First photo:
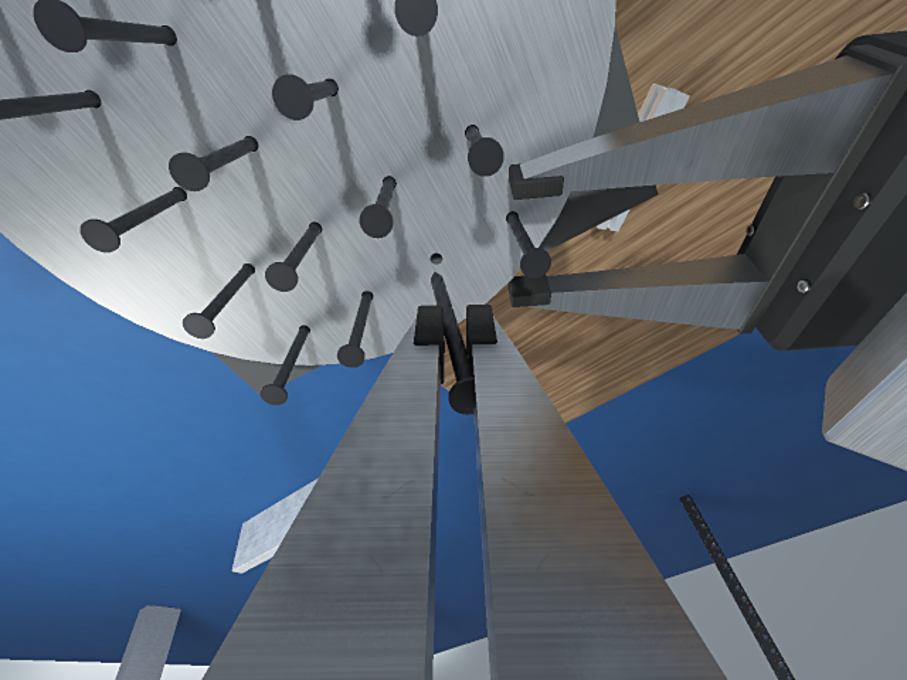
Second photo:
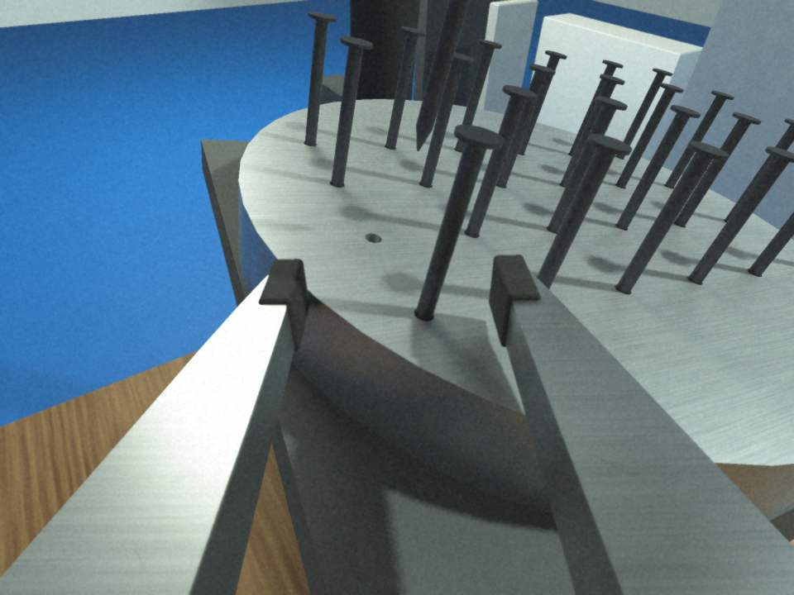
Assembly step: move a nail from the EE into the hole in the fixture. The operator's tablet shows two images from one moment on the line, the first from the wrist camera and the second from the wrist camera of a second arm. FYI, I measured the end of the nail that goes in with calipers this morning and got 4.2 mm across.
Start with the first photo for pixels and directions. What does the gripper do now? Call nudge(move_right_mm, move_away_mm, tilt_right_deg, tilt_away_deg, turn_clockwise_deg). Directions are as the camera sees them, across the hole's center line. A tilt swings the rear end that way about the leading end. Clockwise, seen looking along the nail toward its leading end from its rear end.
nudge(0.7, 6.7, -6, 2, 0)
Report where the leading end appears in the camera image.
[434, 272]
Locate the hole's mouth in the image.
[436, 258]
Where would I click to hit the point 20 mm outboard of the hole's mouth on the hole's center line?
[436, 280]
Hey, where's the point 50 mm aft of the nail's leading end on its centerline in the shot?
[458, 353]
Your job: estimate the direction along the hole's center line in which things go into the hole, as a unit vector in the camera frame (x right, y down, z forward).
[-0.04, -0.56, 0.83]
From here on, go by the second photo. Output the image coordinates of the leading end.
[417, 150]
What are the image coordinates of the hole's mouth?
[373, 238]
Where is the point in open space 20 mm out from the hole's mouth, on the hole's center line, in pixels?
[386, 172]
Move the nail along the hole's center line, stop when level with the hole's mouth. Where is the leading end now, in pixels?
[396, 242]
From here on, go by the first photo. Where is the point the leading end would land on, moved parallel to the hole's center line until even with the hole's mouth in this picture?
[434, 243]
